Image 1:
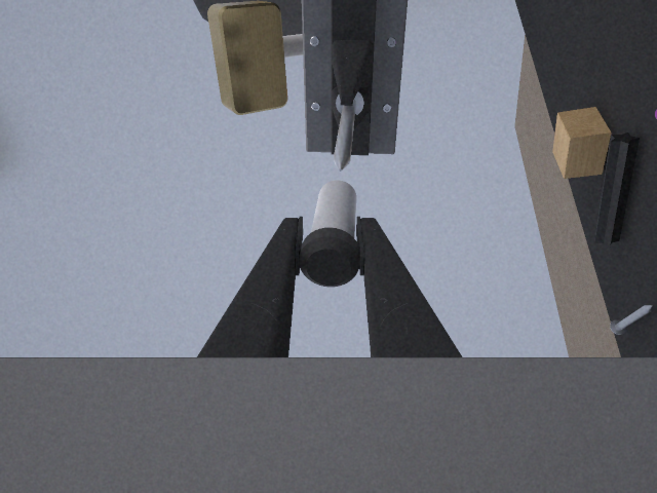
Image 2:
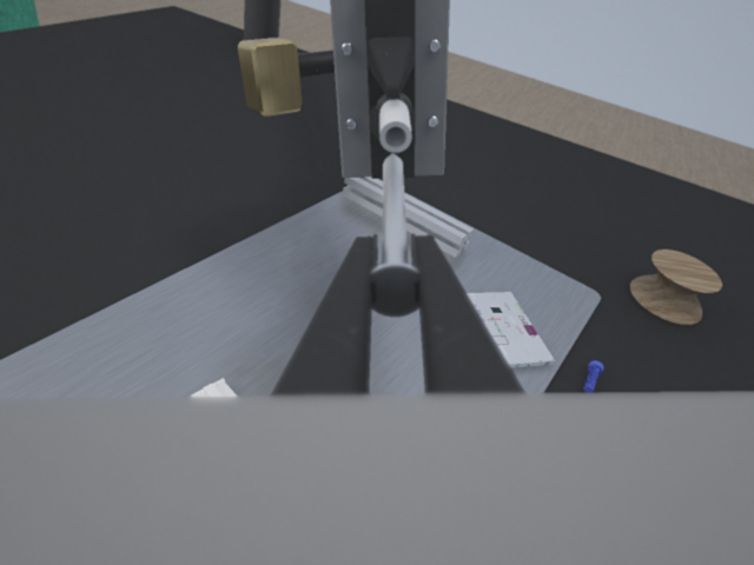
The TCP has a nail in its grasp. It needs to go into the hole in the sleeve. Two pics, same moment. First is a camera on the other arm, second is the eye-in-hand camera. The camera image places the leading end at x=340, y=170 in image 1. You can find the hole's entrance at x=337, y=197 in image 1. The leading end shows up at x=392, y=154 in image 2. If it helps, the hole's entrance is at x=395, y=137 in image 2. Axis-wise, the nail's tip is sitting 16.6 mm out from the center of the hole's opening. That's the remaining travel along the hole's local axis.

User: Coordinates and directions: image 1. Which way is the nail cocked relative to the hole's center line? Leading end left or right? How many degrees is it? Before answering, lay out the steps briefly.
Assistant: Leading end at x=340, y=170
50 mm back along its center line: x=347, y=119
If it were straight, that would be at x=347, y=120
The difference has a component of 0.2 px right
At about 2.46 px/mm, that's 0.2 / 2.46 = 0.1 mm
Its tail end leans asin(0.1 / 50) = 0° that way
Answer: 0°

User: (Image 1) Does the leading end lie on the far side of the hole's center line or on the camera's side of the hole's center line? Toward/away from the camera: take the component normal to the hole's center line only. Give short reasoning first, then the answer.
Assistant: Image 1: leading end at x=340, y=170, hole at x=337, y=197
Image 2: leading end at x=392, y=154, hole at x=395, y=137
Let g be the gap along the axis, d the offset away from image 1's camera, and s the offset to the right in image 1
s ≈ -0.3 mm
In image 1 it looks 8.6 mm out along the axis: 0.46 g - 0.89 d = 8.6
In image 2 it looks -1.2 mm across the axis (right is positive): 1.0 d + 0.07 s = -1.2
Solving: g = 16.4 mm, d = -1.2 mm
Answer: Camera's side

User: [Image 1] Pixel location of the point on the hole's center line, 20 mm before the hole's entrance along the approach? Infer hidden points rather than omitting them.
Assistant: x=341, y=169

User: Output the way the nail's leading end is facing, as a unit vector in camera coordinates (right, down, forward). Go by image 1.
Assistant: [-0.08, 0.55, -0.83]

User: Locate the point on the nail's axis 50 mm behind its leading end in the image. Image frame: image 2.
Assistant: x=394, y=233

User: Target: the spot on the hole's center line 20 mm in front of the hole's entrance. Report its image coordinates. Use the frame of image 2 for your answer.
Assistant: x=397, y=159

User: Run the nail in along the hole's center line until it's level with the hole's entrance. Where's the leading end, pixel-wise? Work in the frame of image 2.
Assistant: x=392, y=136

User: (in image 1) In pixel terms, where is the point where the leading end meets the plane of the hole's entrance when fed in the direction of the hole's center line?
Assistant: x=337, y=193
